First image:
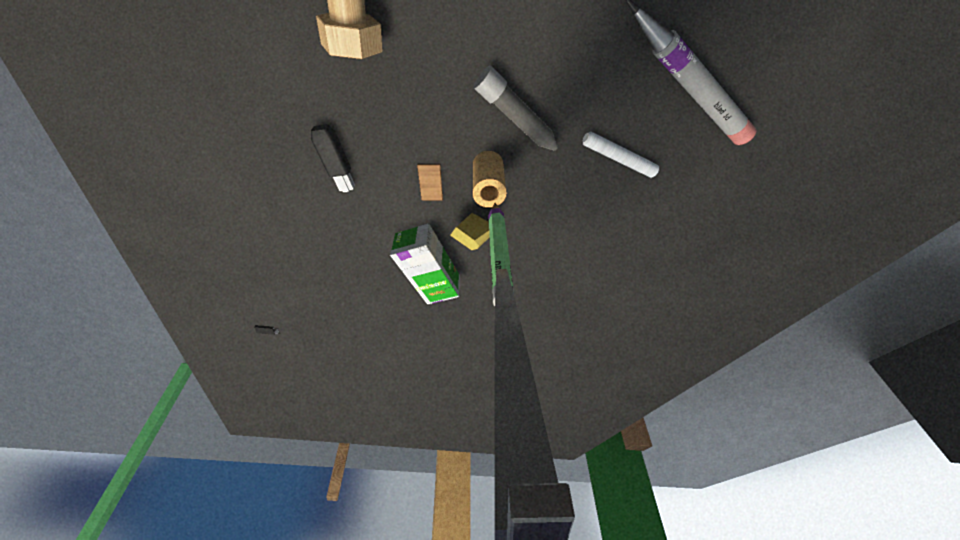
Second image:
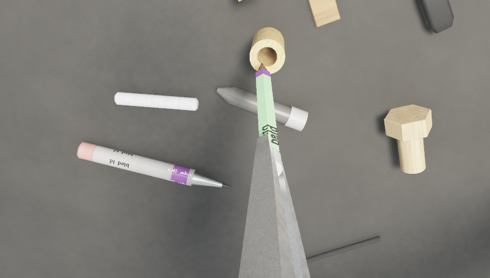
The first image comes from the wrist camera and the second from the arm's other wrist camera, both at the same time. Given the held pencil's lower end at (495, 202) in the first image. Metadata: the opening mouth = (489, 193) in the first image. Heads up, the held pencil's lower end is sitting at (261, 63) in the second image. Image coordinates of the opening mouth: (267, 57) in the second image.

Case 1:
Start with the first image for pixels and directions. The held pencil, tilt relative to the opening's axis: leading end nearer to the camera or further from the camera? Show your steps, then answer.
If it were straight, the held pencil would be seen about 37° from end-on
It's seen about 26° from end-on
Its tail end leans 37 - 26 = 11° nearer to the camera, so its leading end points further from the camera
So: further
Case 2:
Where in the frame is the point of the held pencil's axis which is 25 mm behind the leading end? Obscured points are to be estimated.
(496, 219)
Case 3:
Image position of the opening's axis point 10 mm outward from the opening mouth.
(490, 201)
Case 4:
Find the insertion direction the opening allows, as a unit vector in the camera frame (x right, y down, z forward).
[-0.01, -0.73, 0.68]
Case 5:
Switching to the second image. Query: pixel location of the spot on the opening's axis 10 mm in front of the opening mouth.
(266, 61)
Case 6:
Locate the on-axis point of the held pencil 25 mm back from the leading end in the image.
(263, 81)
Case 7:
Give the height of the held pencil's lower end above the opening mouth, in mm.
11.4 mm
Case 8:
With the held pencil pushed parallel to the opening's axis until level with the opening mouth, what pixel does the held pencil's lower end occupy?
(262, 58)
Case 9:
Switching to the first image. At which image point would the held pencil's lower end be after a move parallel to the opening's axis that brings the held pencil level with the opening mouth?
(494, 193)
